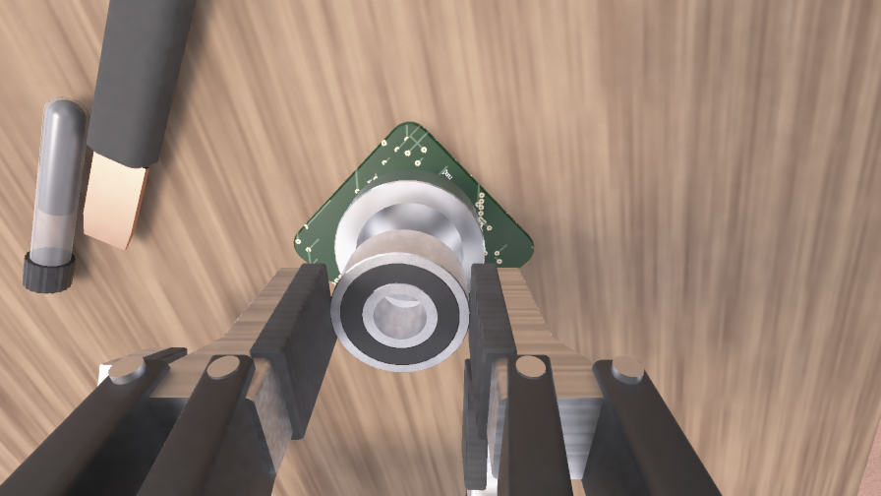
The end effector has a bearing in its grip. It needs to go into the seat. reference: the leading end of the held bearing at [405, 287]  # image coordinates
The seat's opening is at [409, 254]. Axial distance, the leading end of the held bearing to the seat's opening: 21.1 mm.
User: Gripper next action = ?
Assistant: It's lined up and straight, so guide it straight in.
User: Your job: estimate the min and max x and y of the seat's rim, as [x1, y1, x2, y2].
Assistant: [356, 203, 463, 300]
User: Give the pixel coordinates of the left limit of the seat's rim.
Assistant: [356, 245]
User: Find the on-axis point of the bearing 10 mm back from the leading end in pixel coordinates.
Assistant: [401, 306]
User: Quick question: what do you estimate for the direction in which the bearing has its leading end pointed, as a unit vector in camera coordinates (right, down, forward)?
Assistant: [0.00, -0.40, 0.92]
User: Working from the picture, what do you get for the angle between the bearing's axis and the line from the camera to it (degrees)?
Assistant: 30
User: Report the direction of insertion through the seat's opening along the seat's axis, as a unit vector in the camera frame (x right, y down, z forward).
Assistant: [0.00, -0.40, 0.92]
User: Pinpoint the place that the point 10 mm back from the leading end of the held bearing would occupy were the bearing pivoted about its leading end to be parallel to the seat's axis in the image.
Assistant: [401, 306]
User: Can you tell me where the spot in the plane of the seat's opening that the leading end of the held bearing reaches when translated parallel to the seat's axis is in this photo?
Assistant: [410, 255]
